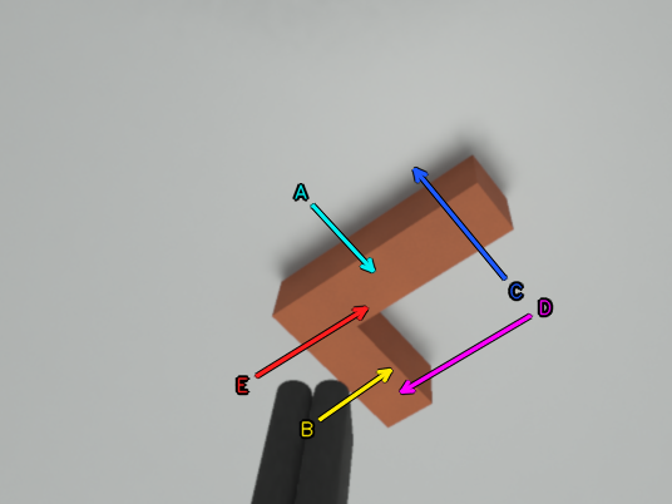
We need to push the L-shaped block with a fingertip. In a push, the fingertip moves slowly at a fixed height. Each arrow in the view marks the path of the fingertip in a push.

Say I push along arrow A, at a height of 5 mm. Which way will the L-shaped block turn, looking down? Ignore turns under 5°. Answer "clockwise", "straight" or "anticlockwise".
straight
